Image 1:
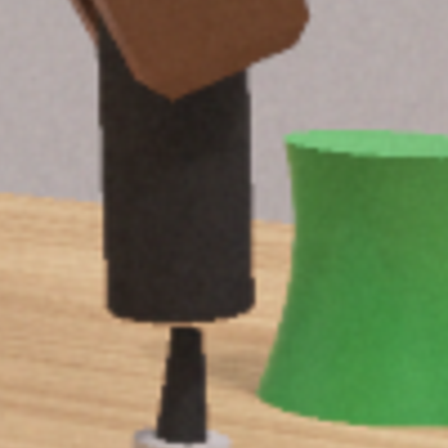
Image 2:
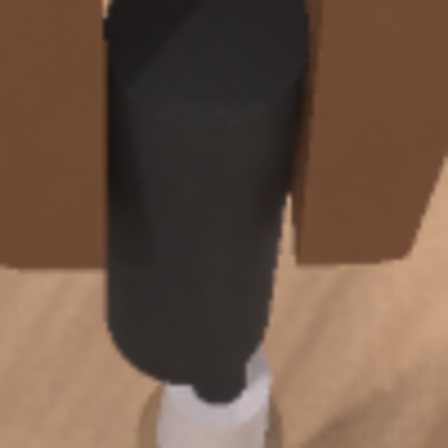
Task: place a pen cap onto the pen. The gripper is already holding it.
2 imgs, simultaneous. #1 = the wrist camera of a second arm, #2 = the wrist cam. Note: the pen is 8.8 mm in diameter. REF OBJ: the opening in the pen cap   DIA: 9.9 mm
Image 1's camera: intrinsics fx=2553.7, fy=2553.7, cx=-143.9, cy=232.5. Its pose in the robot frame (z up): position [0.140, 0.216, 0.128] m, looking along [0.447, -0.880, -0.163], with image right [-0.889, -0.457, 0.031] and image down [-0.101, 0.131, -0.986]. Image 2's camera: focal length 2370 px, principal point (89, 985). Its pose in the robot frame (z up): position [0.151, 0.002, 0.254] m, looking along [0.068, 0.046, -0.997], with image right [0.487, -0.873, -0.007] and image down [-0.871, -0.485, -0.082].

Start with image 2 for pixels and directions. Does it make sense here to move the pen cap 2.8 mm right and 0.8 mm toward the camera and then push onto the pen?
Not yet. Tilt the pen cap's tail end 4.6 degrees toward the camera, pivoting on its bottom. Then make that move, and push it straight on.
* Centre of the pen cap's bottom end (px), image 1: (180, 309)
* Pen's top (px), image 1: (187, 329)
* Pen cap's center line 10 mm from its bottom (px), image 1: (176, 185)
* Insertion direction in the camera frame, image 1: [-0.03, 0.99, 0.16]
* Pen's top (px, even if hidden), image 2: (224, 336)
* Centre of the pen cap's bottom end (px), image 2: (187, 310)
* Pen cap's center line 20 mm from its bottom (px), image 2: (197, 169)
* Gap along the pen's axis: 2.2 mm
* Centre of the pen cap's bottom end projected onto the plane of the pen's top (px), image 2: (186, 321)
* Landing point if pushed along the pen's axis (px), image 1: (178, 336)

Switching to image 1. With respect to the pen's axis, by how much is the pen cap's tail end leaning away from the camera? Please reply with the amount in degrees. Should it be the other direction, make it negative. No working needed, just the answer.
-0.9

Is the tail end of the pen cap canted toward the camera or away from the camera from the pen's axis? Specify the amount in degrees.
Toward, 0.9 degrees
